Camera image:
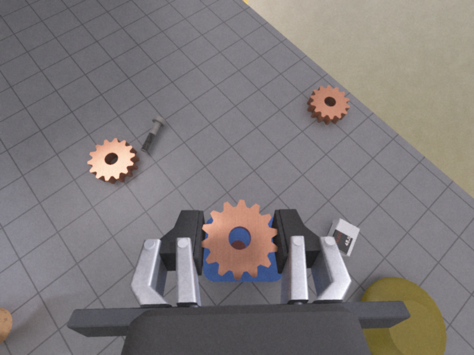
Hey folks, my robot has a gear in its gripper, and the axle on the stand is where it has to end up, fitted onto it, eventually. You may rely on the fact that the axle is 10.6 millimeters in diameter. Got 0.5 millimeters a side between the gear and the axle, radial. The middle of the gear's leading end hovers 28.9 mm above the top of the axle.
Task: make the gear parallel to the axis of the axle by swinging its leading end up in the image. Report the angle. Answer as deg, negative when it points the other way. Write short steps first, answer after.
Leading end at (239, 238)
10 mm back along its center line: (239, 237)
If it were straight, that would be at (239, 237)
The difference has a component of 0.0 px down in the image
At about 2.02 px/mm, that's 0.0 / 2.02 = 0.0 mm
Its rear end leans asin(0.0 / 10) = 0° that way
Final answer: 0
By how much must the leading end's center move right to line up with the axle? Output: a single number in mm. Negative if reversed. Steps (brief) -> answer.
Leading end at (239, 238), axle at (237, 248)
Gap along the axis ≈ 28.9 mm
Pushed straight on, it lands at (237, 240)
Its miss has a component of 0.4 px left
Scale that way ≈ 1.47 px/mm
Offset = 0.4 / 1.47 = 0.3 mm
Final answer: 0.3
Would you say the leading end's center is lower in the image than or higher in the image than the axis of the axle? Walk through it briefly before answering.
Leading end at (239, 238), axle at (237, 248)
Gap along the axis ≈ 28.9 mm
Pushed straight on, it lands at (237, 240)
Its miss has a component of 8.1 px up in the image
Scale that way ≈ 1.53 px/mm
Offset = 8.1 / 1.53 = 5.3 mm
Final answer: Higher
